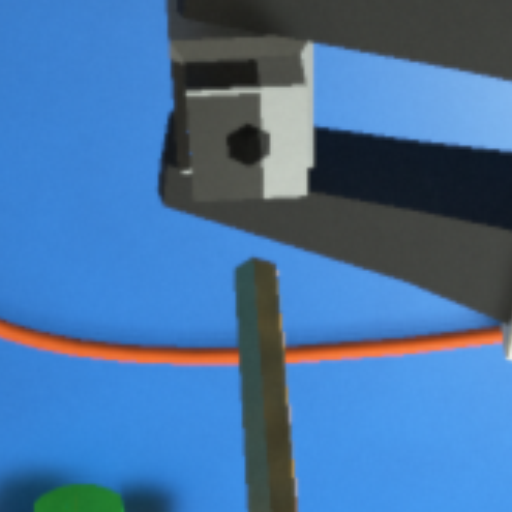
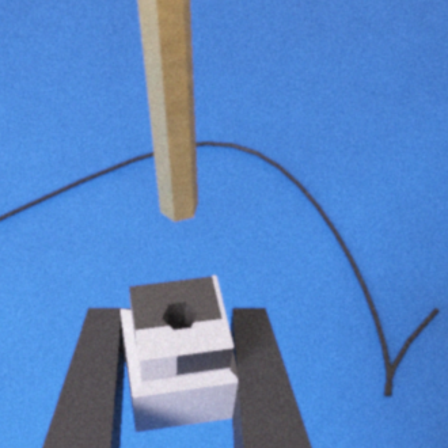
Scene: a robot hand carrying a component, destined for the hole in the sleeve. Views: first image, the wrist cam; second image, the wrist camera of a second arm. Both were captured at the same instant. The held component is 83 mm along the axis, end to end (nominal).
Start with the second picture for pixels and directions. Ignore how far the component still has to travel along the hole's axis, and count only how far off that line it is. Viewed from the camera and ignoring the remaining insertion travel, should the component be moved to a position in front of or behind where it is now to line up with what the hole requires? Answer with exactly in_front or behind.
in_front

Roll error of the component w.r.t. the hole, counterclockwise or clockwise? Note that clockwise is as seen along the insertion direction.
Counterclockwise

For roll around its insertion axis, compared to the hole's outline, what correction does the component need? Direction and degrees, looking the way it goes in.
Clockwise 6°

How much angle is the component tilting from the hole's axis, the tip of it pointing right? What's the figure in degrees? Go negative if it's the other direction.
4

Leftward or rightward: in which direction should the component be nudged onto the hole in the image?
Rightward
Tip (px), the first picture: [256, 273]
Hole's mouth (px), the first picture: [248, 145]
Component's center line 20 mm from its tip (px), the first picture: [266, 411]
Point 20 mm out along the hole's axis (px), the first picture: [261, 247]
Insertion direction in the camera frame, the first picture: [-0.10, -0.71, 0.70]
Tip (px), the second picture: [179, 209]
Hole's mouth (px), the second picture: [179, 316]
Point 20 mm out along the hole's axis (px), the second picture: [183, 233]
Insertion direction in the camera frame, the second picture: [-0.02, 0.60, 0.80]
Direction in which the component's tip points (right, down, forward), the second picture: [0.05, 0.61, 0.79]
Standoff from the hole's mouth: 23.8 mm
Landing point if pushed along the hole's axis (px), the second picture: [175, 311]
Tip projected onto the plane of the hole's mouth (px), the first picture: [241, 149]
